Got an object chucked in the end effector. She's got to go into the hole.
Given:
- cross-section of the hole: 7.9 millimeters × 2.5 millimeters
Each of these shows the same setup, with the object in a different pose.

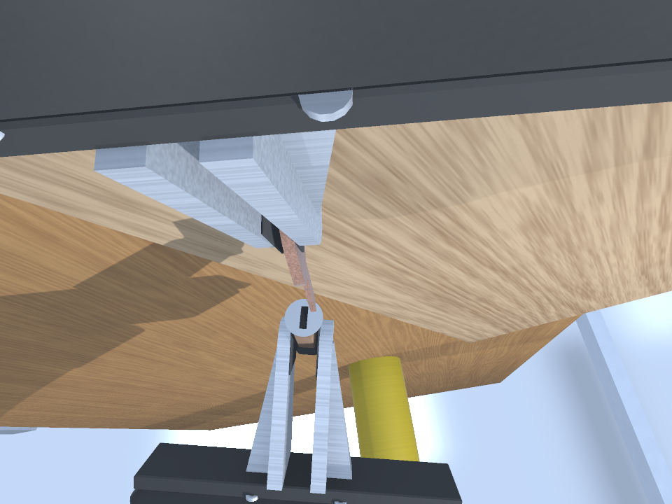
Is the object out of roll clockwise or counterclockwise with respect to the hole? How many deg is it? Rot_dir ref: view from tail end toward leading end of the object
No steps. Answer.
11° counterclockwise

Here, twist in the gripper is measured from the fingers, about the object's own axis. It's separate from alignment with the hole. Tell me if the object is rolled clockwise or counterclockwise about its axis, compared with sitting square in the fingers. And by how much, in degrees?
7° counterclockwise

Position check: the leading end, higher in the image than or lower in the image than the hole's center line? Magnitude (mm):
1.0 mm higher

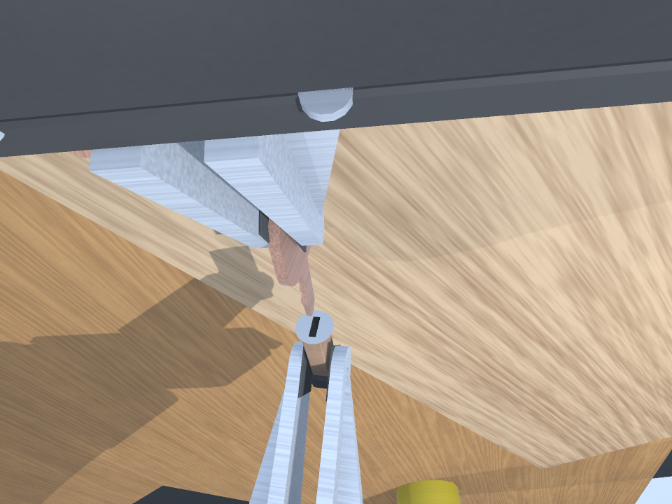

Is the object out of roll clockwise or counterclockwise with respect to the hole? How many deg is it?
2° clockwise

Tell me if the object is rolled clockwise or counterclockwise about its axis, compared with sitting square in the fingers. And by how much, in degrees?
11° clockwise

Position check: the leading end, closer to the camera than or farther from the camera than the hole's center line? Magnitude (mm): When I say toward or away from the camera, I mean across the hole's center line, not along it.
0.1 mm closer

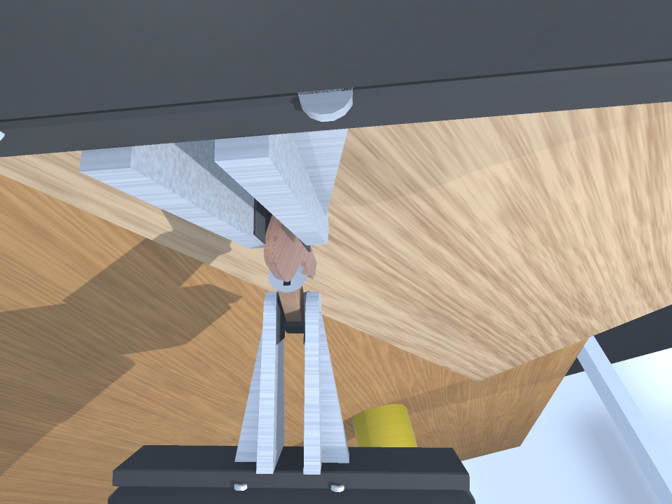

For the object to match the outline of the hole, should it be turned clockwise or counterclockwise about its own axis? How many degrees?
17° counterclockwise

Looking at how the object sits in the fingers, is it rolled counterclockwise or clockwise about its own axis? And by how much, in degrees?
18° clockwise

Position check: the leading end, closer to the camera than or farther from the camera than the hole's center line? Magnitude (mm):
2.0 mm closer

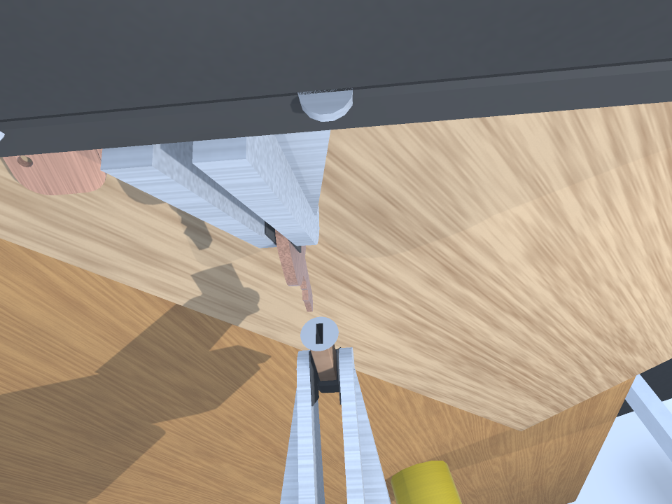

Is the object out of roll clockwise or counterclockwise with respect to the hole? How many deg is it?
2° clockwise

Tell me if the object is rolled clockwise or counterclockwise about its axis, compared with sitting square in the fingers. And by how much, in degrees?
0°

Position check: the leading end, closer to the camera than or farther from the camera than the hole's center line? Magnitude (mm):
3.2 mm farther

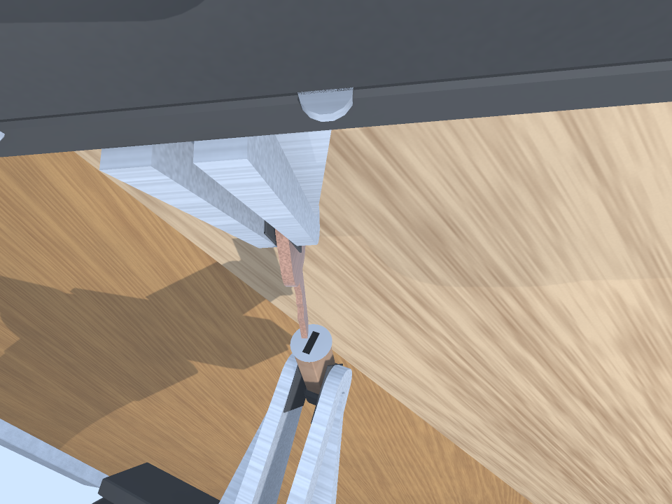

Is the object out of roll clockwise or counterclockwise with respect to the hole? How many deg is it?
22° counterclockwise

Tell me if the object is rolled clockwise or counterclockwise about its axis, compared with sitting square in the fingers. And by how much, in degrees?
0°

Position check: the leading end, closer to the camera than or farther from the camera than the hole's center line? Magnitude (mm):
0.6 mm farther

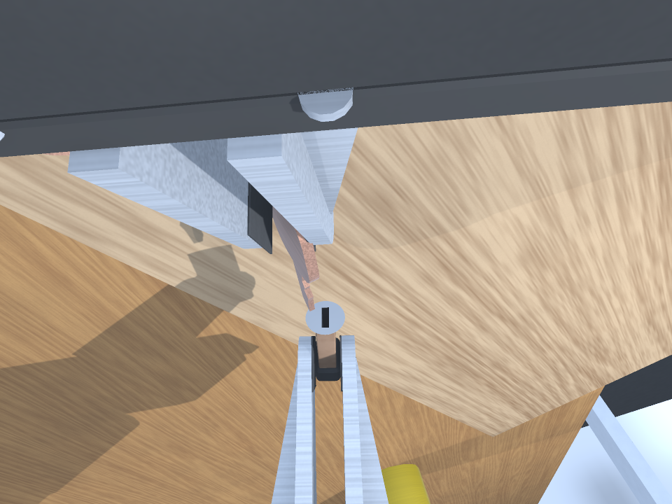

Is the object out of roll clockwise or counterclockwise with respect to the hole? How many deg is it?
26° counterclockwise

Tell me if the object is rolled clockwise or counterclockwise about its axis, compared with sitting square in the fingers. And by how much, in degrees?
28° counterclockwise

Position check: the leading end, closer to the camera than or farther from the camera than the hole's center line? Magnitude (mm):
1.3 mm farther
